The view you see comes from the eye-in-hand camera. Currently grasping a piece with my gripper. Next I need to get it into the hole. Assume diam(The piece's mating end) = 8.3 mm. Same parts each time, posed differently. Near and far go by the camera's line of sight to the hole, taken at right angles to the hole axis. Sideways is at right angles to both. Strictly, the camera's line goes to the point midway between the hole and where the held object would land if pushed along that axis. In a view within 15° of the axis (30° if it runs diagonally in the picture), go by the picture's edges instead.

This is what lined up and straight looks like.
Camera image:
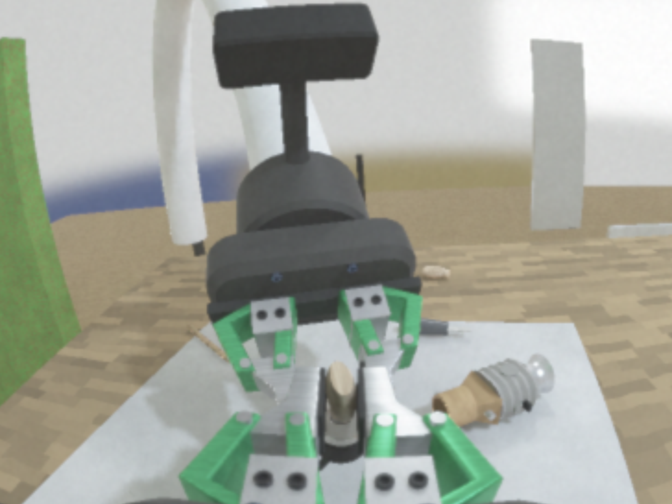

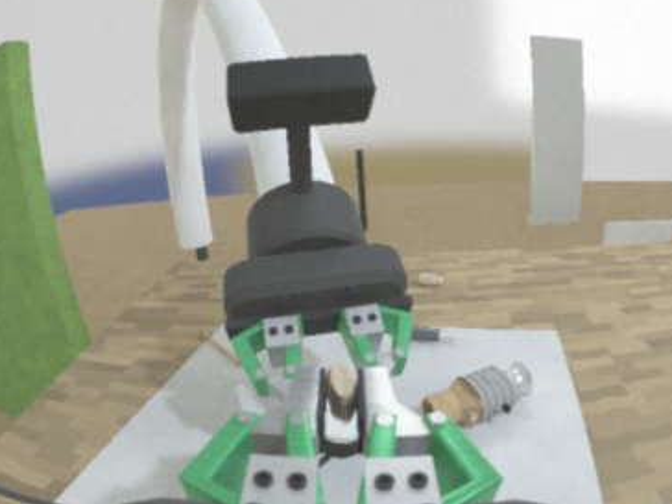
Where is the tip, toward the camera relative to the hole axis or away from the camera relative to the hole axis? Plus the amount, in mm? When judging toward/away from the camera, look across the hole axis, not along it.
Toward, 10.9 mm

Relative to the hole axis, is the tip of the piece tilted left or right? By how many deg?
0°

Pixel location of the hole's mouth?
(341, 415)

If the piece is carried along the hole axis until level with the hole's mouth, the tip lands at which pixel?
(340, 438)

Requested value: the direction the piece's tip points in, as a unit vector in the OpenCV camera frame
[-0.01, 0.74, 0.67]

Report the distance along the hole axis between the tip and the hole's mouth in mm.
29.5 mm

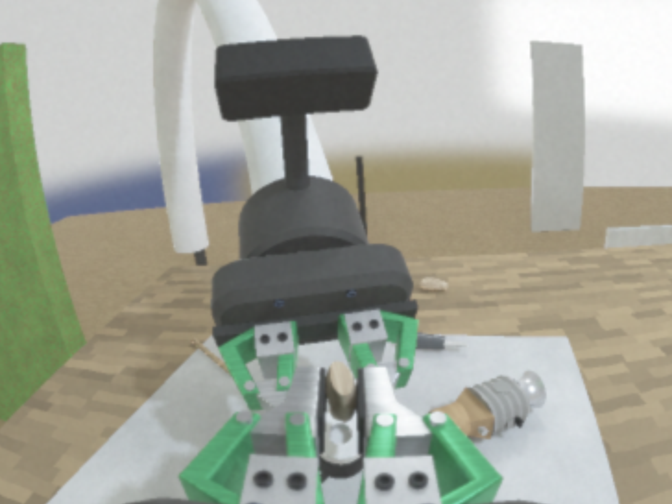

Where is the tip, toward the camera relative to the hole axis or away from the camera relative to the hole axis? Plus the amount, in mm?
Away, 2.5 mm

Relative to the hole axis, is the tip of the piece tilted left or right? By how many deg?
0°

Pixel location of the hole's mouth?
(340, 433)

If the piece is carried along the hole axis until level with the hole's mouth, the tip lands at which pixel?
(340, 427)

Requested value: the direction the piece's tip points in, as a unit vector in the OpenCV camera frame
[-0.01, 0.76, 0.65]

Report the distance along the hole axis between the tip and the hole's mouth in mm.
15.5 mm

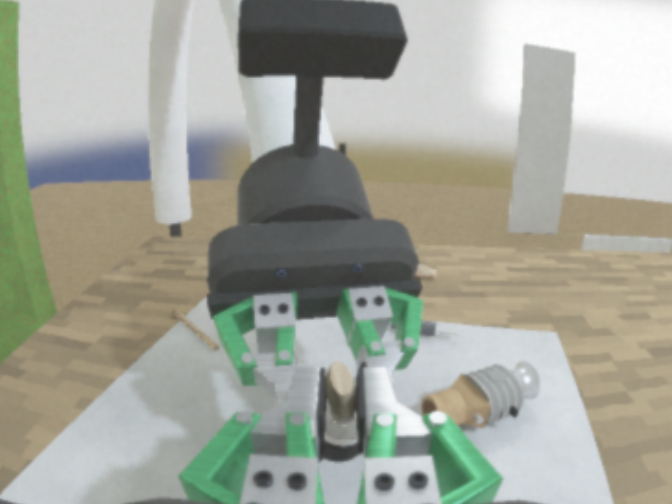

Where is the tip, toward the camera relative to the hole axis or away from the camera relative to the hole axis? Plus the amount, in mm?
Toward, 0.8 mm

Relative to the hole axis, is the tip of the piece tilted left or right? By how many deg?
Right, 6°

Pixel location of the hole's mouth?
(343, 413)

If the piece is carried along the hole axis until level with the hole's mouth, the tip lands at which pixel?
(340, 414)

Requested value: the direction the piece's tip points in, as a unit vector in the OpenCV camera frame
[-0.01, 0.76, 0.65]

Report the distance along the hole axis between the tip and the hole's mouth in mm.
2.4 mm

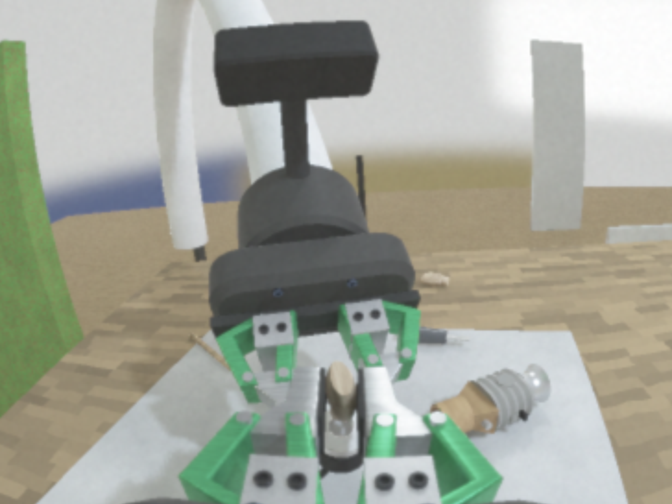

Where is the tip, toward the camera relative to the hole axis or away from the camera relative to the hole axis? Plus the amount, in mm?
Away, 2.0 mm

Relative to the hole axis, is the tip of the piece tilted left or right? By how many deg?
0°

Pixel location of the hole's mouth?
(341, 425)

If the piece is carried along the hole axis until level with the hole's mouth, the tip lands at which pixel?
(340, 421)

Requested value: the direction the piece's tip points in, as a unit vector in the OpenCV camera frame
[-0.01, 0.76, 0.65]

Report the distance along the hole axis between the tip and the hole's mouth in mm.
8.7 mm

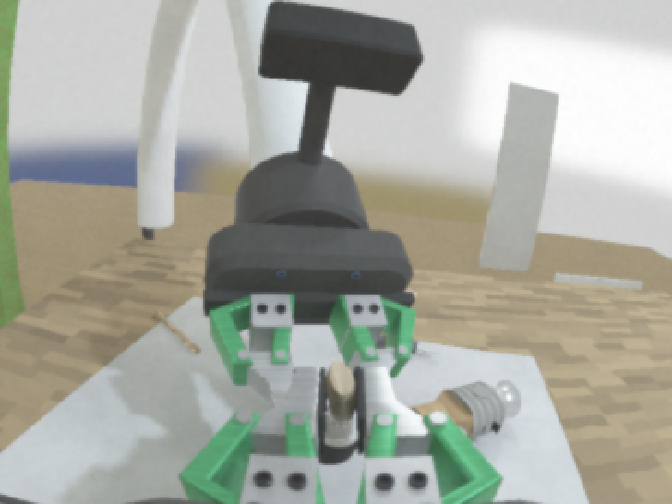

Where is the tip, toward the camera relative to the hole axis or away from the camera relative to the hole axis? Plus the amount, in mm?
Toward, 0.3 mm

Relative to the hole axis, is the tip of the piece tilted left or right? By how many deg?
Right, 10°

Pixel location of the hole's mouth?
(339, 413)

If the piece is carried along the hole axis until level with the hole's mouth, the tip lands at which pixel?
(339, 414)

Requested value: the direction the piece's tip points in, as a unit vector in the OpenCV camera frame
[-0.01, 0.76, 0.65]

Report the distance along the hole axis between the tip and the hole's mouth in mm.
2.7 mm

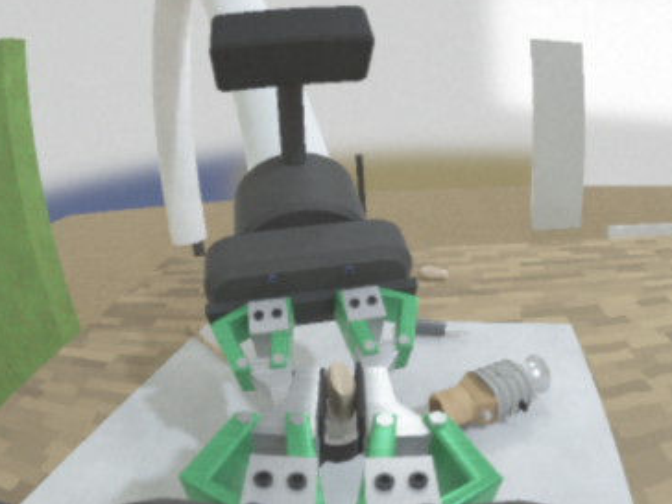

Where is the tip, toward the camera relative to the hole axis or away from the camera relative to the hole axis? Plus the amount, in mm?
Toward, 0.9 mm

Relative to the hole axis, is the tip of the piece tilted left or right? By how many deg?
0°

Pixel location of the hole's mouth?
(336, 412)

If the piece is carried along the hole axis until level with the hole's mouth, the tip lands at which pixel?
(341, 414)

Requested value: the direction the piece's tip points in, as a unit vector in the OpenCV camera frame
[-0.01, 0.76, 0.65]

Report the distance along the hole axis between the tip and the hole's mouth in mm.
2.5 mm

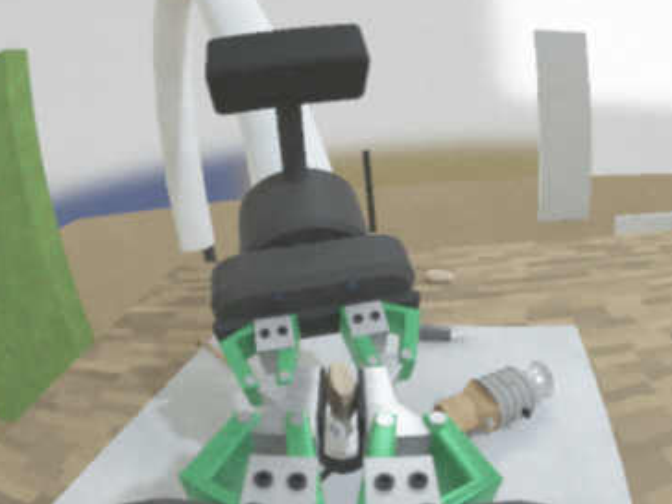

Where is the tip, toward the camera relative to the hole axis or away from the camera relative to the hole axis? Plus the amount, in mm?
Away, 1.7 mm

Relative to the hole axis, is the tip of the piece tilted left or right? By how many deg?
Left, 2°

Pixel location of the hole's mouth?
(341, 427)

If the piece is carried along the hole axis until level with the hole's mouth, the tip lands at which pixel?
(342, 423)

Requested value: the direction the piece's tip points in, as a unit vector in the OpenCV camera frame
[-0.01, 0.76, 0.65]

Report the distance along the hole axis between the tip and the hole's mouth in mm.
11.5 mm
